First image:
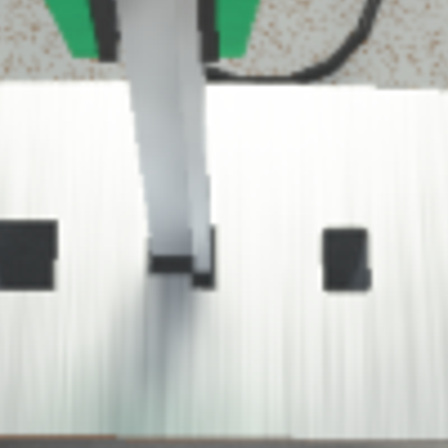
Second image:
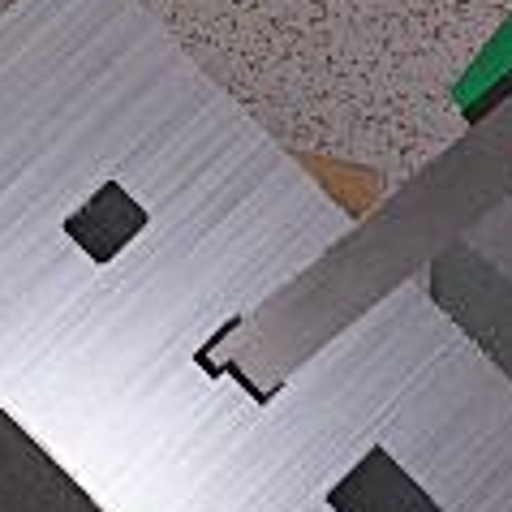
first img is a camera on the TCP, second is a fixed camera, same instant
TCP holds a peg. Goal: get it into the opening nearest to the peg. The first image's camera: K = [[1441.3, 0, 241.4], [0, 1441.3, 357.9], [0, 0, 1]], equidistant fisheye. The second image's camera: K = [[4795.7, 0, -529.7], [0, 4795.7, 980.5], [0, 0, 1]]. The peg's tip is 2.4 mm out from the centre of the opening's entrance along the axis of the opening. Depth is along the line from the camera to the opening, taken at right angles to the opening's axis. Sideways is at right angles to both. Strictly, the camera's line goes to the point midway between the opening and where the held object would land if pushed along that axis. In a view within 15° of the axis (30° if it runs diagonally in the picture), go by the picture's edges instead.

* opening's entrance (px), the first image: (181, 256)
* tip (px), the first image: (181, 243)
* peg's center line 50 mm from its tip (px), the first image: (164, 61)
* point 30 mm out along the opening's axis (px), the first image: (182, 161)
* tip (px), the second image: (249, 360)
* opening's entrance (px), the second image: (245, 363)
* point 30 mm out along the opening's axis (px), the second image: (364, 249)
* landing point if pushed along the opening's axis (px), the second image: (240, 368)
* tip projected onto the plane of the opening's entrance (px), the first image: (181, 250)
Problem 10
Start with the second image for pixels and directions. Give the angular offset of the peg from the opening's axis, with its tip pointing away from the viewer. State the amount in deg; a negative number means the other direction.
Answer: 0
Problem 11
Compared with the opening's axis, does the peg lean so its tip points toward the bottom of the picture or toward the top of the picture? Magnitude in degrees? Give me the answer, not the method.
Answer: up, 2°
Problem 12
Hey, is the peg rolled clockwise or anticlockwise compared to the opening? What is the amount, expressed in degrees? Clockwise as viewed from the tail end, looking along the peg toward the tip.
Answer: 0°
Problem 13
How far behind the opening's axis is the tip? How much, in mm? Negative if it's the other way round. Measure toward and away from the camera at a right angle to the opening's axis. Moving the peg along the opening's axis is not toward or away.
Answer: -1.0
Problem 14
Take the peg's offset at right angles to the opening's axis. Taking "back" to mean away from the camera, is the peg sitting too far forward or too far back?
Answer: too far forward
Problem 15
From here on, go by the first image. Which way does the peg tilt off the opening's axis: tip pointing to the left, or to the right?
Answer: right
